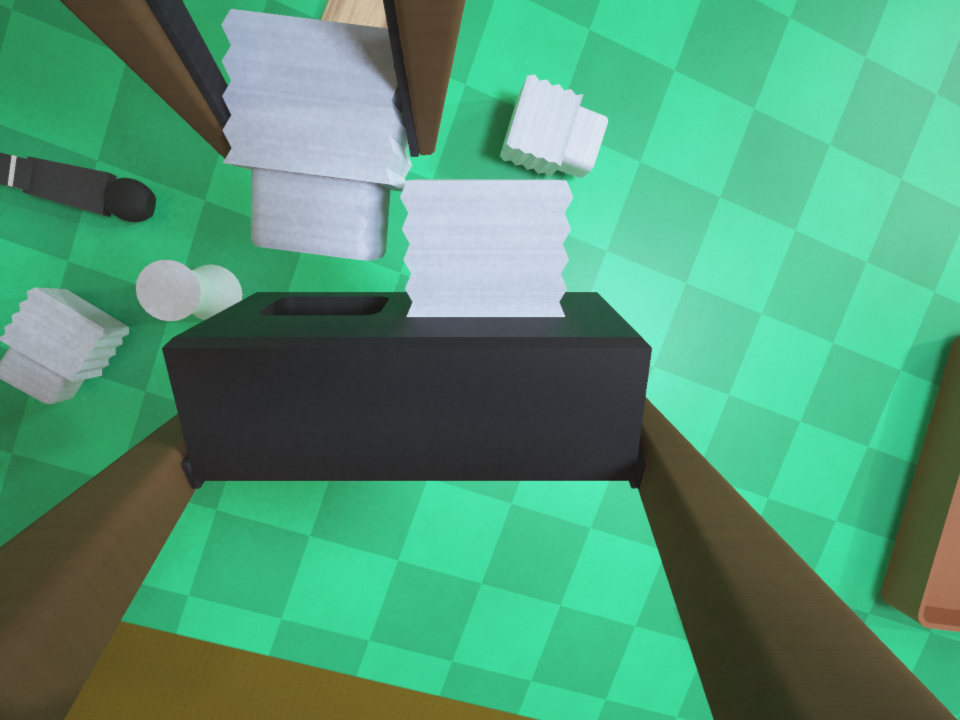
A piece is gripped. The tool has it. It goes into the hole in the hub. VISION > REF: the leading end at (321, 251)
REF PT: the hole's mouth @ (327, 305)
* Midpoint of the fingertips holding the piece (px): (332, 147)
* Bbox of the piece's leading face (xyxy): [248, 243, 385, 261]
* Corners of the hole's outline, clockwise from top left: (252, 315), (283, 296), (391, 296), (378, 315)
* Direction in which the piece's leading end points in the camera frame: [-0.12, 0.96, 0.27]
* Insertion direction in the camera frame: [0.00, 0.93, 0.37]
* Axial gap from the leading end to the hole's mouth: 9 mm
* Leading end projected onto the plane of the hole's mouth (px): (327, 303)
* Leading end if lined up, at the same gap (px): (321, 252)

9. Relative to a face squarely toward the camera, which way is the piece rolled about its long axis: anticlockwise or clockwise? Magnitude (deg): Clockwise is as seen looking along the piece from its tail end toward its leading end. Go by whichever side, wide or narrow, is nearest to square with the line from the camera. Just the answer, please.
Clockwise, 19°

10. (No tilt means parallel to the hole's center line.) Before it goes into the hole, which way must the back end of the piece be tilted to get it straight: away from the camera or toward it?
The back end must be tilted 4° toward the camera.

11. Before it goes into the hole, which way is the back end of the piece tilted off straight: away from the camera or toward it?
The back end is tilted 4° away from the camera.

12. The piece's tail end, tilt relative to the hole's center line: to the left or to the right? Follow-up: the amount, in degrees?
Right, 9°

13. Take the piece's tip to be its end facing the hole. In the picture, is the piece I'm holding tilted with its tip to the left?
Yes

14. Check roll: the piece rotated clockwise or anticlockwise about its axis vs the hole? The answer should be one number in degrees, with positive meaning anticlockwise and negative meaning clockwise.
-3

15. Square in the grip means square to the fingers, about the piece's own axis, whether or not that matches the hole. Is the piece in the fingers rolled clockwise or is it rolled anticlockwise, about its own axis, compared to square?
Clockwise
